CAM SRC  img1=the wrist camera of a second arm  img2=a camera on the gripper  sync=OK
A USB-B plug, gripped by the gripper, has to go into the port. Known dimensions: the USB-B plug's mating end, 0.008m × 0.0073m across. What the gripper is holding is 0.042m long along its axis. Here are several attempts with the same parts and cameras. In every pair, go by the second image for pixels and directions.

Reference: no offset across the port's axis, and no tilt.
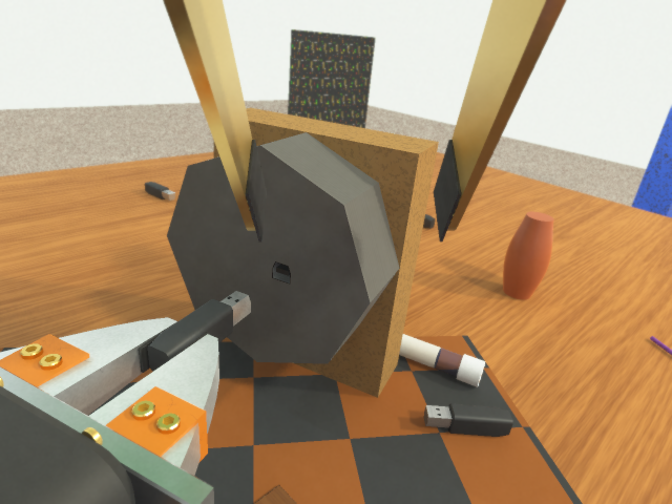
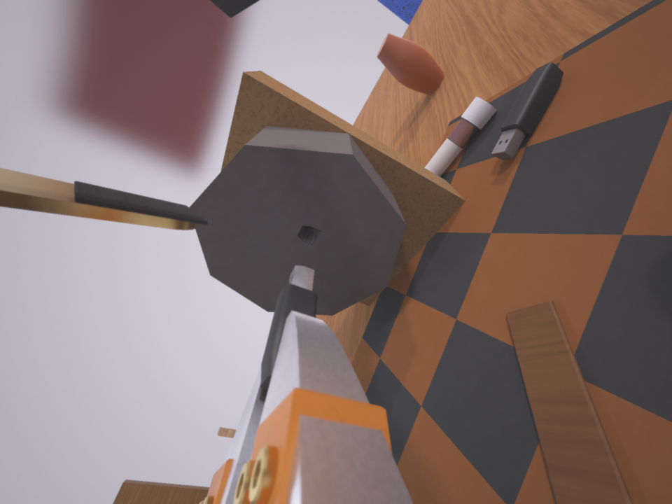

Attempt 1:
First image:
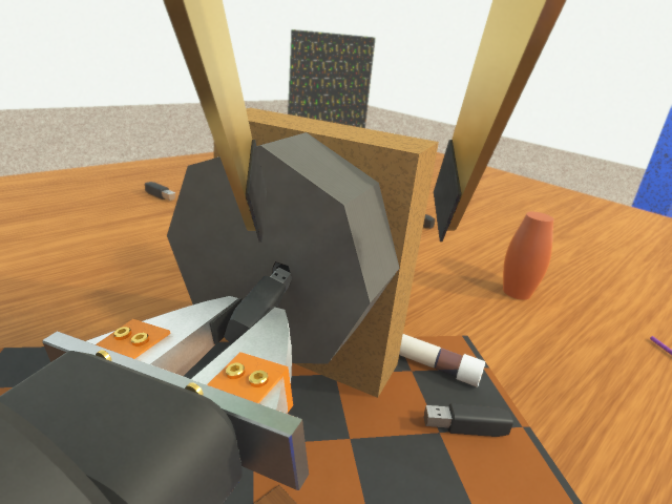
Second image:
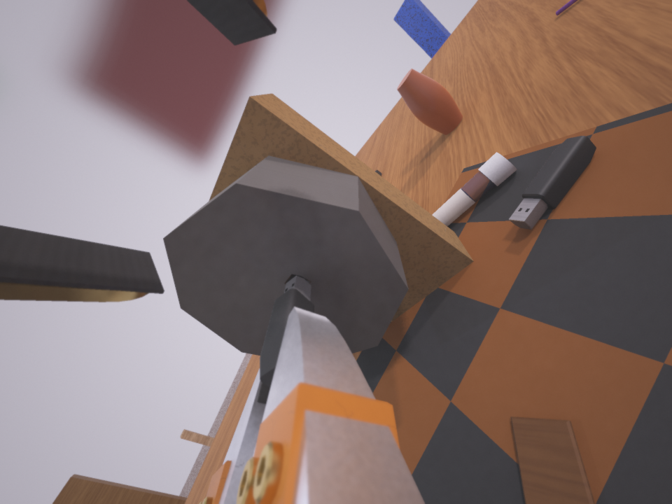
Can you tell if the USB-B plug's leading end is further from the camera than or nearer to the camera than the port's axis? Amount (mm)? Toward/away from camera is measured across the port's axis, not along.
nearer, 2.7 mm
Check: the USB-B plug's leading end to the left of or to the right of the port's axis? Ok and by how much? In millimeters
right, 0.5 mm
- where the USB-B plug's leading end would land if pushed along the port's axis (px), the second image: [299, 279]
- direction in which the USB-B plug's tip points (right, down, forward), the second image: [-0.05, -0.46, 0.89]
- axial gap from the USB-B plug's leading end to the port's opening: 3.4 mm

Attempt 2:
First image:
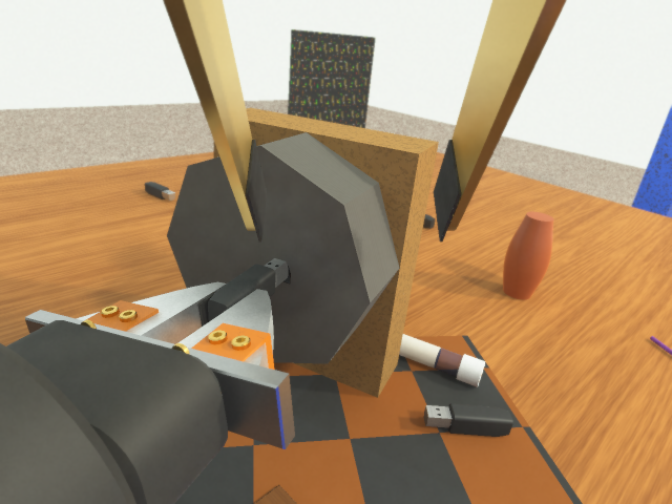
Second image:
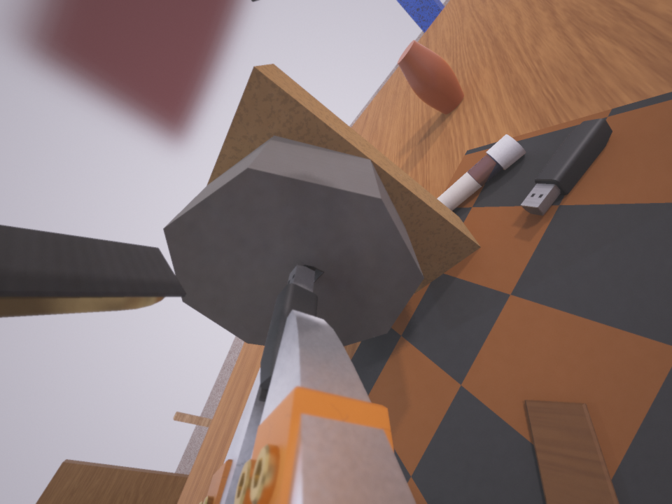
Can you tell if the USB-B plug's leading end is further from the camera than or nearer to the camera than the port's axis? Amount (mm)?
nearer, 2.0 mm
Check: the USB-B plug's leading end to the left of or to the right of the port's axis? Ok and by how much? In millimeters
left, 3.0 mm
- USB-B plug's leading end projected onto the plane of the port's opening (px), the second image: [302, 269]
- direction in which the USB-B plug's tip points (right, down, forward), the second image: [0.01, -0.62, 0.79]
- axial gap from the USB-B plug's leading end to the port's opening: 2.0 mm

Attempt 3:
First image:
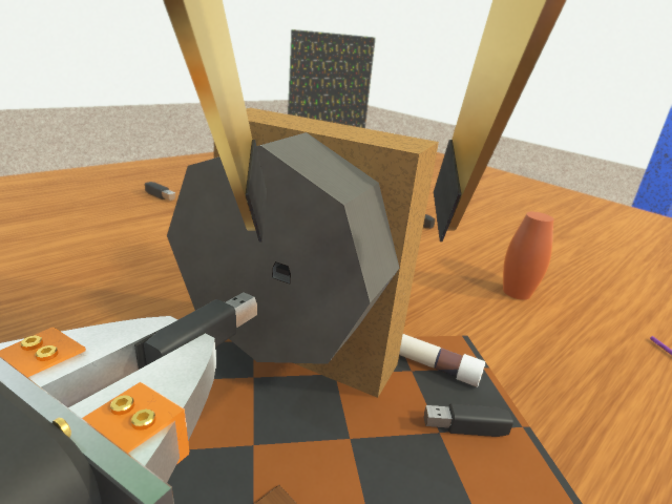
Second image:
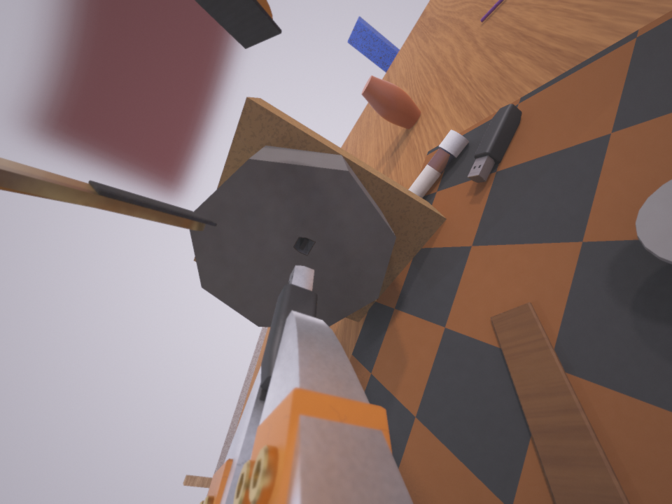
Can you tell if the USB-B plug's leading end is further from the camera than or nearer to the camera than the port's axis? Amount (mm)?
nearer, 4.1 mm
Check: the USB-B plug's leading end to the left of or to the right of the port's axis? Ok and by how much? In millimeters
right, 0.3 mm
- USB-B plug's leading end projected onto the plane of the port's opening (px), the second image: [305, 238]
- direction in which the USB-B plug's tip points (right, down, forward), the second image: [0.01, -0.62, 0.79]
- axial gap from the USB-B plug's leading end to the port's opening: 28.5 mm
